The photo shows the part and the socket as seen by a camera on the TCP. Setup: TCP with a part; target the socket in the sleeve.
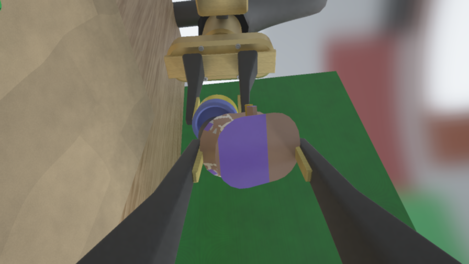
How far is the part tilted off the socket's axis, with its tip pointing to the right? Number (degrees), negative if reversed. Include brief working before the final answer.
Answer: Tip at [216, 136]
30 mm back along its center line: [243, 144]
If it were straight, that would be at [211, 160]
The difference has a component of 27.5 px to the right
At about 2.27 px/mm, that's 27.5 / 2.27 = 12.1 mm
Its rear end leans asin(12.1 / 30) = 24° that way, so its tip points to the left
Final answer: -24
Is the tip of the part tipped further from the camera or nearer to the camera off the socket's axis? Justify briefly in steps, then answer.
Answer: Tip at [216, 136]
30 mm back along its center line: [243, 144]
If it were straight, that would be at [211, 160]
The difference has a component of 18.3 px nearer to the camera
At about 2.09 px/mm, that's 18.3 / 2.09 = 8.8 mm
Its rear end leans asin(8.8 / 30) = 17° that way, so its tip points further from the camera
Final answer: further
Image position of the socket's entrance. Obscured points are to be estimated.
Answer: [215, 125]
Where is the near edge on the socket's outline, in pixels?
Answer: [219, 107]
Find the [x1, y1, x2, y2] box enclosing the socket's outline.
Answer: [196, 107, 234, 142]
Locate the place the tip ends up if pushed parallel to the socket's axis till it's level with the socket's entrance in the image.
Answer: [218, 127]
